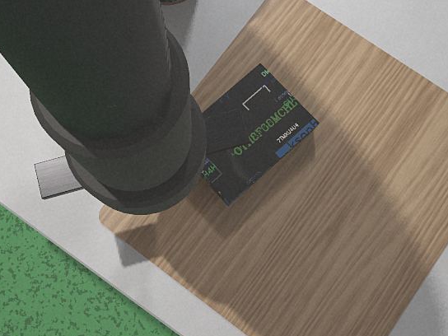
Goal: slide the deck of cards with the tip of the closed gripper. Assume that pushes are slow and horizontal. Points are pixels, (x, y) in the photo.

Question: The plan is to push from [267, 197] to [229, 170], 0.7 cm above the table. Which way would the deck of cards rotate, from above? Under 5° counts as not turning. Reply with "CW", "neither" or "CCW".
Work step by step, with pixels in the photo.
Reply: In the photo, it goes mostly left.
The center of mass is at [244, 134].
The push's line passes below the center of mass.
Pushing left, below the center of mass, turns it clockwise.
Answer: CW
